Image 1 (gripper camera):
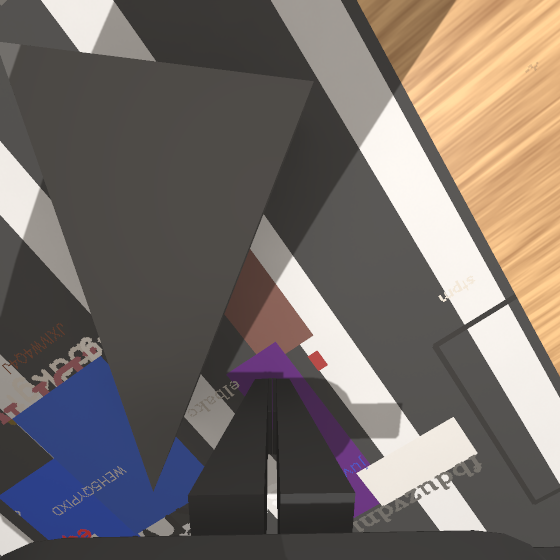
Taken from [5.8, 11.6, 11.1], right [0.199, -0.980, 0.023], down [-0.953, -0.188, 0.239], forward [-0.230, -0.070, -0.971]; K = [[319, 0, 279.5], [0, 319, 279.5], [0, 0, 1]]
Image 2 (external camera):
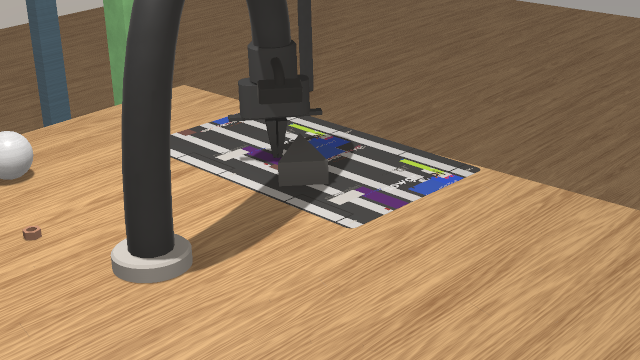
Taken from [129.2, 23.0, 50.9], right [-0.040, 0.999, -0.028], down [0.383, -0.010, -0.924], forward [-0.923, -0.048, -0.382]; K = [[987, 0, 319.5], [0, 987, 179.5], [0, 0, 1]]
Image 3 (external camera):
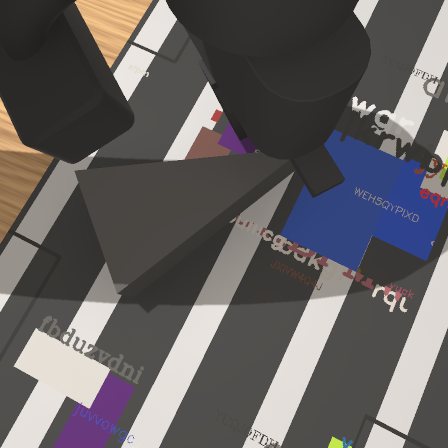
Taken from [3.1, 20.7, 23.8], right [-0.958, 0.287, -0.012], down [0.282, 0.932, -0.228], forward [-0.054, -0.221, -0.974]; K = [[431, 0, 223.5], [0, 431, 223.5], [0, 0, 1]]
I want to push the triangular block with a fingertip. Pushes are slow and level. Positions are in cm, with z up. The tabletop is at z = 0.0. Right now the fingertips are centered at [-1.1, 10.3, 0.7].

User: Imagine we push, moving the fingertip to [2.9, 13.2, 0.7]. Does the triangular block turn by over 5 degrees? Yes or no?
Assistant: Yes

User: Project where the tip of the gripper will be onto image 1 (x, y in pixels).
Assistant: [211, 279]

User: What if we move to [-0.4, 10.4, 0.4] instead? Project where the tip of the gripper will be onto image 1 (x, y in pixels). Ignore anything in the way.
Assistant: [272, 376]
